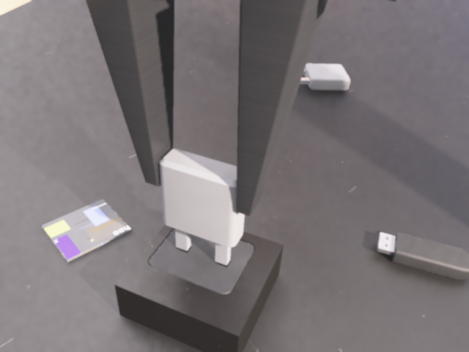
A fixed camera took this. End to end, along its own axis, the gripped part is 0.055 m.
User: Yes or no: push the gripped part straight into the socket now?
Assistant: Yes. It's lined up and straight, so push it straight in.

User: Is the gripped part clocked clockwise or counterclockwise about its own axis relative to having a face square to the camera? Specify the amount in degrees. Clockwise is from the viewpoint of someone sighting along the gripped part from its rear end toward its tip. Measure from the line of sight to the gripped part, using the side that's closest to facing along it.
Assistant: Clockwise, 26.8°

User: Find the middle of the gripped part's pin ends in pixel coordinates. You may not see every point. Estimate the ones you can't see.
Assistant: (202, 254)

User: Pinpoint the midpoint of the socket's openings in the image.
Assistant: (202, 254)

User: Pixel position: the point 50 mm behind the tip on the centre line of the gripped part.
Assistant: (203, 174)

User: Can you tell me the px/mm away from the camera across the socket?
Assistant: 1.5

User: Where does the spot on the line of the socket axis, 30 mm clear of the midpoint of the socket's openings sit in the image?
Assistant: (202, 209)

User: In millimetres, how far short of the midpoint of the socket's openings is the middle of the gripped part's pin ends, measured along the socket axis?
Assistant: 0 mm

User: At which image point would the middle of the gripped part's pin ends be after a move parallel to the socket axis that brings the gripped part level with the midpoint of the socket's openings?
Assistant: (202, 254)
